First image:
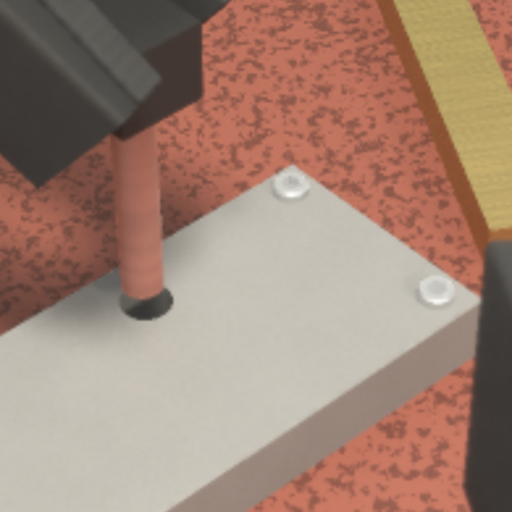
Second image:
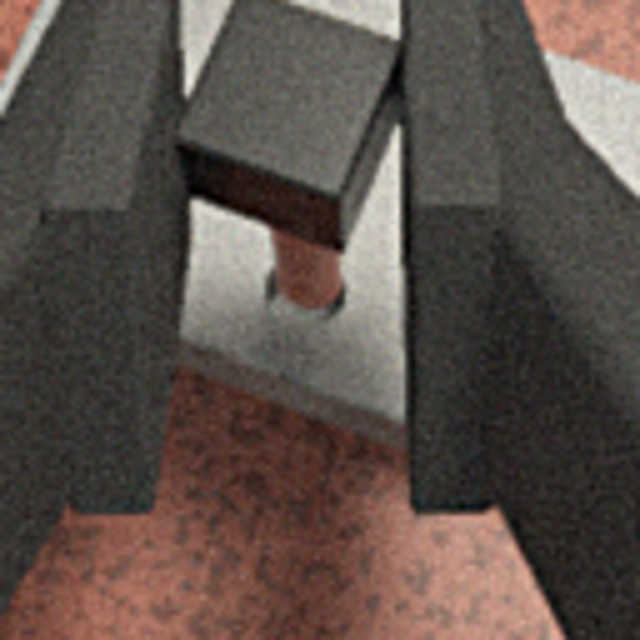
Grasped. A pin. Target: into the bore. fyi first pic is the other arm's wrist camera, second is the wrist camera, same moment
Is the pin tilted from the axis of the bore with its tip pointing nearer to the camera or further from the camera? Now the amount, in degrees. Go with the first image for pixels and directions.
0°
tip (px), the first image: (142, 283)
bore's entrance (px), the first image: (146, 301)
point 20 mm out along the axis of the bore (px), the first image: (140, 208)
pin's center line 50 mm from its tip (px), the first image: (126, 24)
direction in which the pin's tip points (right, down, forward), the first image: [0.04, 0.66, 0.75]
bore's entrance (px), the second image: (305, 289)
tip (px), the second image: (310, 277)
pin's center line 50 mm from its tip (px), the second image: (289, 95)
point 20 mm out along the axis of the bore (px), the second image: (298, 229)
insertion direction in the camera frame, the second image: [-0.02, 0.34, 0.94]
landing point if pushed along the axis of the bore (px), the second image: (311, 290)
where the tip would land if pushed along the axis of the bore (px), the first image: (143, 304)
